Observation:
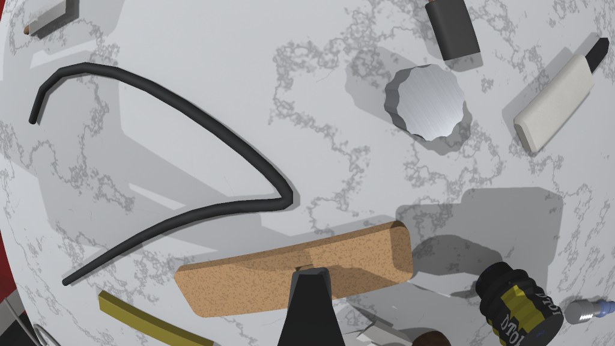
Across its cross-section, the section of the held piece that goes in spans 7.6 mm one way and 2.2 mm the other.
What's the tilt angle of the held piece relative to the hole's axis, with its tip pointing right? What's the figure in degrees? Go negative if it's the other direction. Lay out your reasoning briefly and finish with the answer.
Tip at [311, 269]
10 mm back along its center line: [311, 281]
If it were straight, that would be at [311, 282]
The difference has a component of 0.5 px left
At about 2.33 px/mm, that's 0.5 / 2.33 = 0.2 mm
Its rear end leans asin(0.2 / 10) = 1° that way, so its tip points right
=> 1
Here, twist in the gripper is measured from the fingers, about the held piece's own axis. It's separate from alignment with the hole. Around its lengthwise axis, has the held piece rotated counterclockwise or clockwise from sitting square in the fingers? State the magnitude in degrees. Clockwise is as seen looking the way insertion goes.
13° counterclockwise
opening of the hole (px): [304, 268]
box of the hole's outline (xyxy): [294, 263, 314, 272]
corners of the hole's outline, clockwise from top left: [294, 267], [312, 263], [314, 269], [296, 272]
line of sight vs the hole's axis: 36°
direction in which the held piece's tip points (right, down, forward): [0.02, -0.26, 0.96]
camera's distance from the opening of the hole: 13.4 cm
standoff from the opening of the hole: 1.8 mm
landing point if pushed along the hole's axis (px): [311, 266]
